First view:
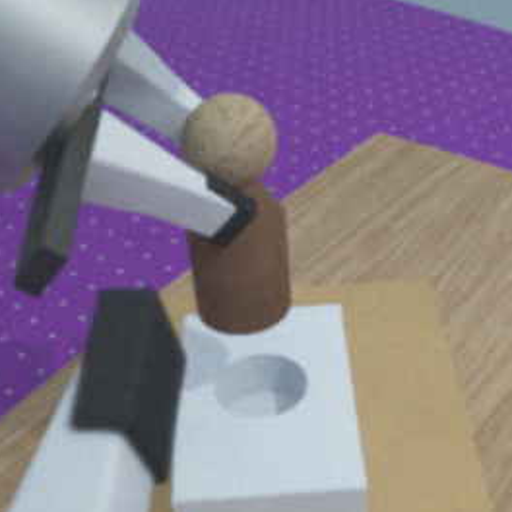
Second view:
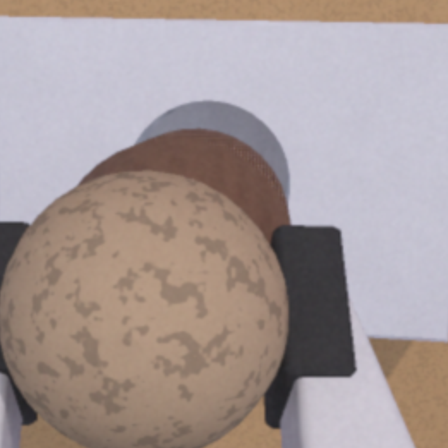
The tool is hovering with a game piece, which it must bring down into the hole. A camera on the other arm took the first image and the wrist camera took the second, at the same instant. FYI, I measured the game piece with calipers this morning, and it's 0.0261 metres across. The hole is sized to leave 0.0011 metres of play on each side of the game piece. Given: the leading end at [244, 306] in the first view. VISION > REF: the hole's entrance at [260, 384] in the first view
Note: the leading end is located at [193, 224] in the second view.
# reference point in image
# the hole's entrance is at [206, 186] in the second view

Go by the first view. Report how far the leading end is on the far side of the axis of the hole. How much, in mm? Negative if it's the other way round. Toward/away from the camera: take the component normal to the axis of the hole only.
-0.2
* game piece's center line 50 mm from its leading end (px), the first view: [228, 143]
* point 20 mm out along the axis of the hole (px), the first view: [255, 332]
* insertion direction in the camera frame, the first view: [-0.04, 0.74, 0.67]
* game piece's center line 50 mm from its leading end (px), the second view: [144, 313]
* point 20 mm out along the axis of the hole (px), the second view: [196, 200]
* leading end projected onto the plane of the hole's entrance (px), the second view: [207, 199]
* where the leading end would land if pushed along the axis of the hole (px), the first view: [253, 386]
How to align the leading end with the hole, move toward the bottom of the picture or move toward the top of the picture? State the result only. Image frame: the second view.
up
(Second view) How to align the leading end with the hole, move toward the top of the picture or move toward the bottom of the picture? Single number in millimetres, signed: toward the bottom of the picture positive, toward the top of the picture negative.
-2.2
